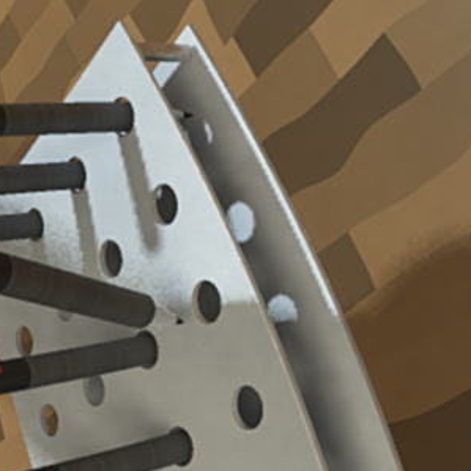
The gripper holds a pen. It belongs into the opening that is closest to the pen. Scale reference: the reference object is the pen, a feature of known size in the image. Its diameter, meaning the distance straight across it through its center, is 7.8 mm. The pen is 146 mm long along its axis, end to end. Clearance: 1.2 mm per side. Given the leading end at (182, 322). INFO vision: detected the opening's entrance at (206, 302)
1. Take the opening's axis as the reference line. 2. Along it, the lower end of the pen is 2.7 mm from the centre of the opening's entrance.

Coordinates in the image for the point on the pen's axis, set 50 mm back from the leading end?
(46, 285)

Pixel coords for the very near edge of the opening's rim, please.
(221, 298)

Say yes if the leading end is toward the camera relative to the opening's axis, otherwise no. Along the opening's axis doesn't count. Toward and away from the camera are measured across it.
no

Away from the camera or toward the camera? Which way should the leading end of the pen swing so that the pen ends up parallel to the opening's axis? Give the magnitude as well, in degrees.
toward, 15.9°

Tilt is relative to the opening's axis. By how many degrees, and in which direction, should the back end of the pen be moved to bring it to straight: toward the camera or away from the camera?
15.9°, away from the camera

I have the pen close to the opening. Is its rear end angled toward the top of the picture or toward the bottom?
Top

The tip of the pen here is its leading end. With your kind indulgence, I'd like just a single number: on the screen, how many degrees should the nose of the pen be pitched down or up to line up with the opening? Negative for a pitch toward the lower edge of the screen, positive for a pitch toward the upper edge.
+13.9°

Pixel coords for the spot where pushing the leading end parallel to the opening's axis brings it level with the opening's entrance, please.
(190, 320)
